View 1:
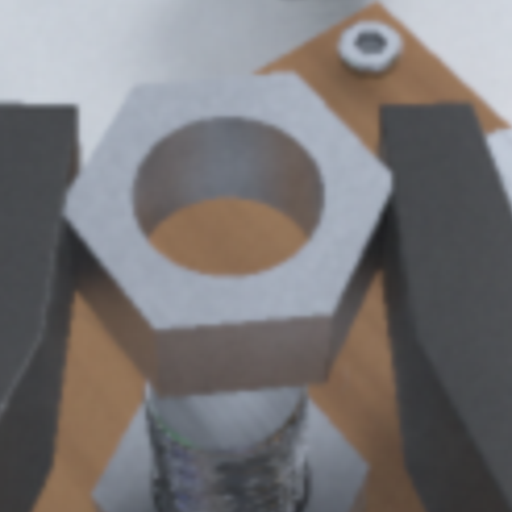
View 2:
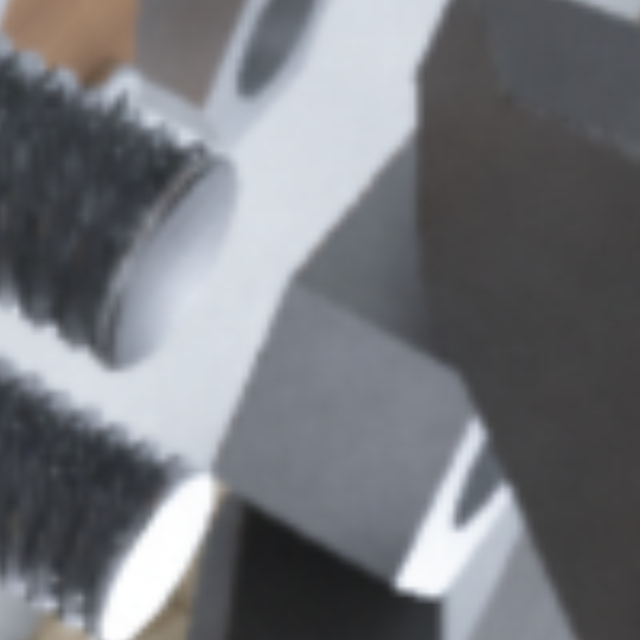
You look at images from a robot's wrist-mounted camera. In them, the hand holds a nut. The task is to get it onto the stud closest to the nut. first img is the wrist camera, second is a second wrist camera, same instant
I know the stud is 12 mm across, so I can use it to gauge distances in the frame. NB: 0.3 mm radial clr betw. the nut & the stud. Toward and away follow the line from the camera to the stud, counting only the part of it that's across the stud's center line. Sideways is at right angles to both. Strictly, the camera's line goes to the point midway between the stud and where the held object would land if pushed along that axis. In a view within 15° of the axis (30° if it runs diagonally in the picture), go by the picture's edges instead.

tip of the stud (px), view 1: (225, 381)
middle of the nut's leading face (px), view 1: (228, 273)
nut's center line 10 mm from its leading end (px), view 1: (228, 196)
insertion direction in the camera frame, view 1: [0.03, 0.74, 0.68]
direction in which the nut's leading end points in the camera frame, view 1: [0.00, 0.71, 0.70]
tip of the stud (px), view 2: (177, 267)
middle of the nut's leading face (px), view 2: (337, 313)
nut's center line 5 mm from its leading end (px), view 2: (426, 364)
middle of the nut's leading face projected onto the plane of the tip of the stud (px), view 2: (219, 251)
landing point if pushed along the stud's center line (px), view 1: (230, 320)
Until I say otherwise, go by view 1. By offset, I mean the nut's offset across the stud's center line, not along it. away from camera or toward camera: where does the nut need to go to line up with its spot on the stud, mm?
toward camera, 5.2 mm
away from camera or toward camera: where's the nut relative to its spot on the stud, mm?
away from camera, 5.2 mm
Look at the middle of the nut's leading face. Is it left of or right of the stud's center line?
right
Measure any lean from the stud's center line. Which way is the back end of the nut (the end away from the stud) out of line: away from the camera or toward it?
Toward it
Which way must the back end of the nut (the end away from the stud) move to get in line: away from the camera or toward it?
Away from the camera
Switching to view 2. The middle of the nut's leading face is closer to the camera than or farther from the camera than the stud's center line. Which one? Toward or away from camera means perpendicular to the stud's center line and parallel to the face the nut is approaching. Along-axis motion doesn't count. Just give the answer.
farther
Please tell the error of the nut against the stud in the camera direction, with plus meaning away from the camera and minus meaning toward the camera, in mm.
+4.9 mm
